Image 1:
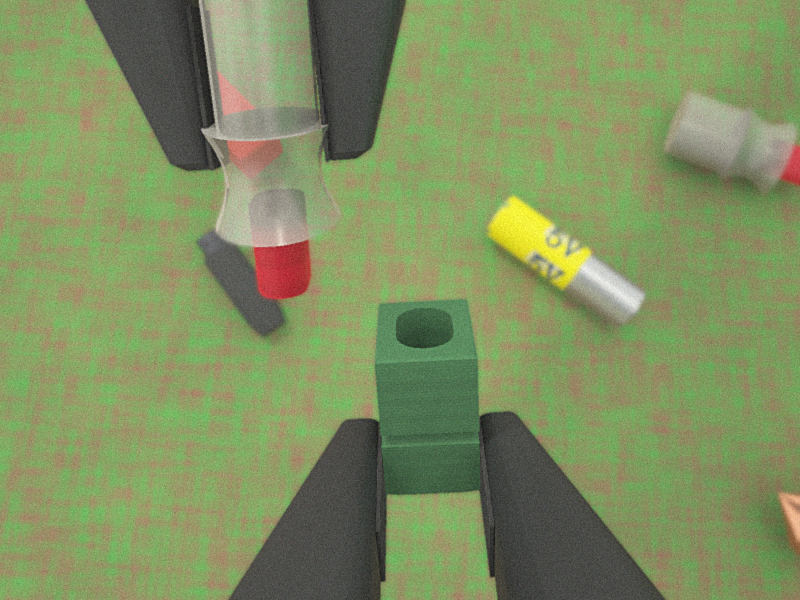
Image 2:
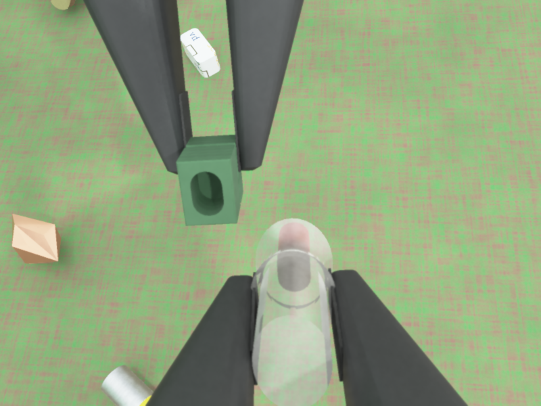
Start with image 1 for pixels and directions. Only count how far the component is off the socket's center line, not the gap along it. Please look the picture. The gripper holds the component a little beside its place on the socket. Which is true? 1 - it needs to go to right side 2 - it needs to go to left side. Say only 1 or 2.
1
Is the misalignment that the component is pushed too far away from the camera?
Yes
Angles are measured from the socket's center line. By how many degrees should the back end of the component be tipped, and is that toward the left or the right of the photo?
1.7°, toward the left.
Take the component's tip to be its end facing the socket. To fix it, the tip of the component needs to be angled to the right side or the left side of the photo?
It needs to be angled to the right side.
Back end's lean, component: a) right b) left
a
